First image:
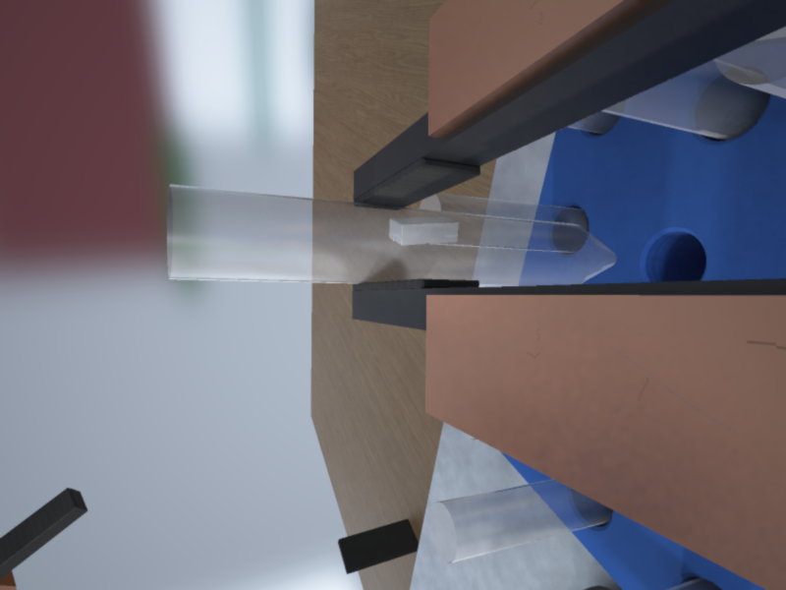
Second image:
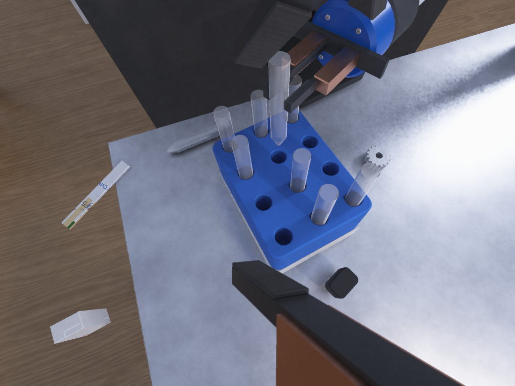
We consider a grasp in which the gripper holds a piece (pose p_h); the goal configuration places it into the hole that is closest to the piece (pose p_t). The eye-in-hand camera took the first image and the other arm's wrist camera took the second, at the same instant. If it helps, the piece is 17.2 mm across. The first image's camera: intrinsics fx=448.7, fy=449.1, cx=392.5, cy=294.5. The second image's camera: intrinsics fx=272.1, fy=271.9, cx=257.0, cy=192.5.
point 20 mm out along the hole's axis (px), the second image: (278, 146)
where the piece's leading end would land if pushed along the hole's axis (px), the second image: (278, 156)
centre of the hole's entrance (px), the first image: (671, 262)
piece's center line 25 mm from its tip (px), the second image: (278, 129)
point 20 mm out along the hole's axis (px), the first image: (624, 260)
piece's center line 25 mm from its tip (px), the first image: (539, 254)
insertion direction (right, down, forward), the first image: [0.92, 0.01, 0.39]
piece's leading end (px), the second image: (278, 144)
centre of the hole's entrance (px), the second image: (278, 156)

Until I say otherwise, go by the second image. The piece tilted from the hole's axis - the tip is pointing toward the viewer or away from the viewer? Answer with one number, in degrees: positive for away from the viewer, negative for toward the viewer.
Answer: -0.2
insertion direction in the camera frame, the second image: [0.06, 0.43, 0.90]

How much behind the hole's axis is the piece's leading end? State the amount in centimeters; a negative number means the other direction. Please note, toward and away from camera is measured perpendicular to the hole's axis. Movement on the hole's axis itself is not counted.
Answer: 0.01
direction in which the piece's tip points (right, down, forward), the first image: [0.92, 0.01, 0.40]
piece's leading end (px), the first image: (609, 258)
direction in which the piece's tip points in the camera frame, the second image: [0.06, 0.43, 0.90]

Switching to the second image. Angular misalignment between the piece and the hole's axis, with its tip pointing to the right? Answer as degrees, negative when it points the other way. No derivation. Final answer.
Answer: 0.0
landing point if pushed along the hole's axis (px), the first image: (671, 262)

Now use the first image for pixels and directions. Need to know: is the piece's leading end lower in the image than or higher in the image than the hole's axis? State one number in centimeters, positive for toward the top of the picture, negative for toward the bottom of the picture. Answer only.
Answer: 0.01
